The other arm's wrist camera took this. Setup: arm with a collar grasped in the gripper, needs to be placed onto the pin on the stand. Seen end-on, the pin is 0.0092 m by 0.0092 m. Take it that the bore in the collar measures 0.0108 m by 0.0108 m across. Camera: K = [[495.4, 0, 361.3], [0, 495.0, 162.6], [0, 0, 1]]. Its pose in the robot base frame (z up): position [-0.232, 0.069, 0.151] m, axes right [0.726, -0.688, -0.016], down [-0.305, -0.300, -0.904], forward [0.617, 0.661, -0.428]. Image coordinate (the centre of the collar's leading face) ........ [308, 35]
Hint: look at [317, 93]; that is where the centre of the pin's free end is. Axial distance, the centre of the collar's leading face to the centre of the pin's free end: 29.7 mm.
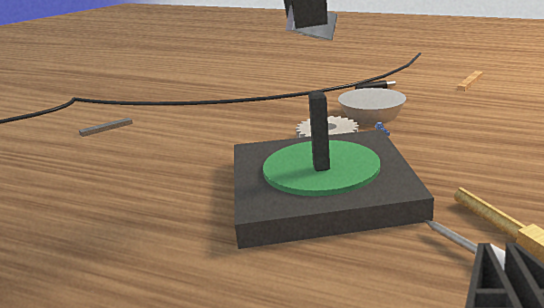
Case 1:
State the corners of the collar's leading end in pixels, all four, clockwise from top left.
[284, 30], [291, 30], [333, 40], [323, 40]
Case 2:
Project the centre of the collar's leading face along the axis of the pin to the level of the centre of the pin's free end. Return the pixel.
[311, 86]
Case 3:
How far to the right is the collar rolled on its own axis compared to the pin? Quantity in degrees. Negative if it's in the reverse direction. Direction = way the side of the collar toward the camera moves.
3
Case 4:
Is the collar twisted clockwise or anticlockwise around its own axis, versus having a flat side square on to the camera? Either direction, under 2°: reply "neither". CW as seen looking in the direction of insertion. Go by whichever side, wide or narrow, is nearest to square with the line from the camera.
Anticlockwise
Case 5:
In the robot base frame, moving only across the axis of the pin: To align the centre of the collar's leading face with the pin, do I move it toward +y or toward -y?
-y
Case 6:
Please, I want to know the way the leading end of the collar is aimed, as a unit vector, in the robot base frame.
[-0.35, -0.02, -0.94]
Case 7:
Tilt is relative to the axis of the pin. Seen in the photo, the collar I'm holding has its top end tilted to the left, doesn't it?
No
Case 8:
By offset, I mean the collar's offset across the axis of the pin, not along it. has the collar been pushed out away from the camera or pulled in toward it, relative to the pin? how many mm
pushed out away from the camera, 14.3 mm
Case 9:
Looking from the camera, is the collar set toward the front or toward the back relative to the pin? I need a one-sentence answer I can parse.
It is set toward the back.
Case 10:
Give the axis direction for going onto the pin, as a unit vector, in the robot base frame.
[0.00, 0.00, -1.00]
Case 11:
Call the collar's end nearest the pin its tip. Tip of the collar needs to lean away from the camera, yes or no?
Yes
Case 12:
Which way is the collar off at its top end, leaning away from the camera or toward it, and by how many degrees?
Away from the camera, 14°
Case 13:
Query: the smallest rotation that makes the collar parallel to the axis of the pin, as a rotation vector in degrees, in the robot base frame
[1, -20, 0]
